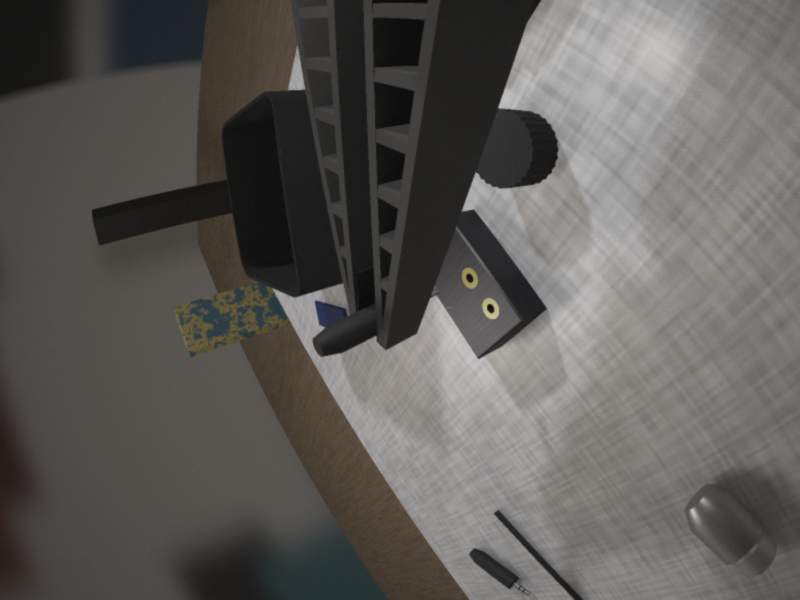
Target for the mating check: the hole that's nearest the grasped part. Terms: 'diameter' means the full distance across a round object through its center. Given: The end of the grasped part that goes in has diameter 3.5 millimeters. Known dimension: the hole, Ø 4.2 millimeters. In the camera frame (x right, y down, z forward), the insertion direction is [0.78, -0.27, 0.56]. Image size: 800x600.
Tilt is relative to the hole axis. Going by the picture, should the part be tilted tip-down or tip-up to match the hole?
tip-down

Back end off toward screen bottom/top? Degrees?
Toward screen bottom, 5°

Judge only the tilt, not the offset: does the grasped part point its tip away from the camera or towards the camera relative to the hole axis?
towards
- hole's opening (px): (469,278)
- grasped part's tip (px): (436,290)
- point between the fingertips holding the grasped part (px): (383,325)
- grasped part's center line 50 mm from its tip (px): (323,344)
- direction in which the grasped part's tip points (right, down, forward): [0.77, -0.37, 0.52]
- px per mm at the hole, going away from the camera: 1.7
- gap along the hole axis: 18.8 mm
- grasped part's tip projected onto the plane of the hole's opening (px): (469,278)
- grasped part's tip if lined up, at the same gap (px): (436,289)
